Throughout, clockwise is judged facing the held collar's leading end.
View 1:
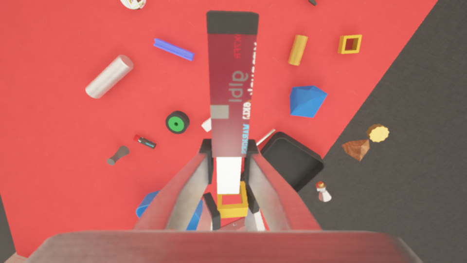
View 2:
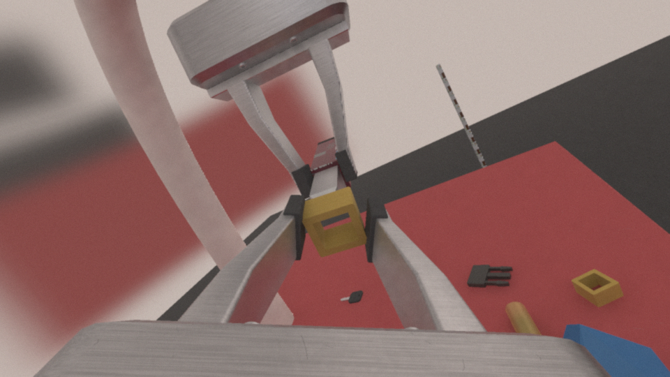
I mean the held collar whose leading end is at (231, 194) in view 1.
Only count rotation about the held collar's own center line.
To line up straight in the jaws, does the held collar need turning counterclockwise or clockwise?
counterclockwise
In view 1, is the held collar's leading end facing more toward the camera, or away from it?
toward
